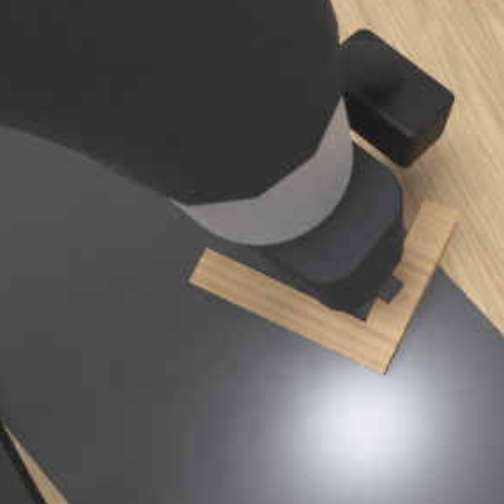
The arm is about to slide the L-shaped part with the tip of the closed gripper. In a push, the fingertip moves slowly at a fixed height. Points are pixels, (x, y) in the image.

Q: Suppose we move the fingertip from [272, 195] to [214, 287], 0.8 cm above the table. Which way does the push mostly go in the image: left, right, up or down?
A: down

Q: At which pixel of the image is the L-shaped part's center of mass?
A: [343, 297]

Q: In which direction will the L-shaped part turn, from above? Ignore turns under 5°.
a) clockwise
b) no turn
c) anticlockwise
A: c
